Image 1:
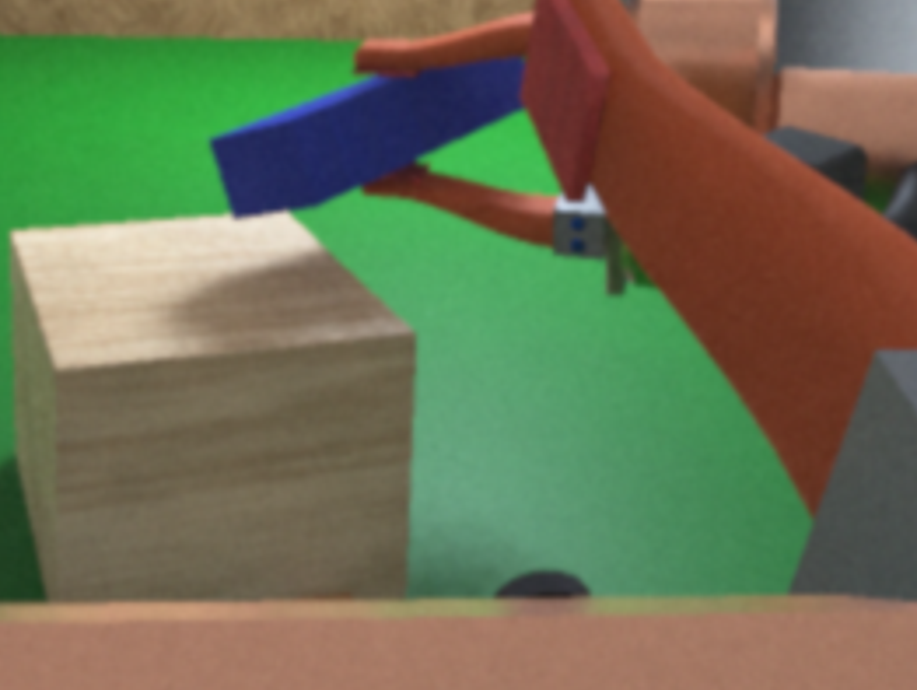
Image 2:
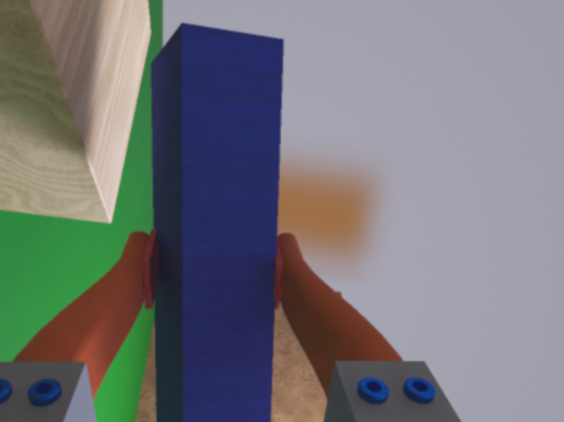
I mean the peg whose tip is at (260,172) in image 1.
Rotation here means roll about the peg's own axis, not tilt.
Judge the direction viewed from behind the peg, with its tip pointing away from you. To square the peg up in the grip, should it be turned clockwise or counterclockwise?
Counterclockwise
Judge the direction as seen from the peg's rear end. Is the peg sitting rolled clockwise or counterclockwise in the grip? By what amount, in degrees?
Clockwise, 19°
